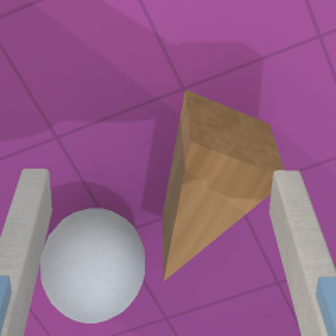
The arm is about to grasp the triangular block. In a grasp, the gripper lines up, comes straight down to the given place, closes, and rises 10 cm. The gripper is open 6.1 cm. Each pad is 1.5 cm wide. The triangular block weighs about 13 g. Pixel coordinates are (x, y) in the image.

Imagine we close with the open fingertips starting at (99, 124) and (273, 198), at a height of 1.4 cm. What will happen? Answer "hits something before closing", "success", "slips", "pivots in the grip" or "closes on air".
success
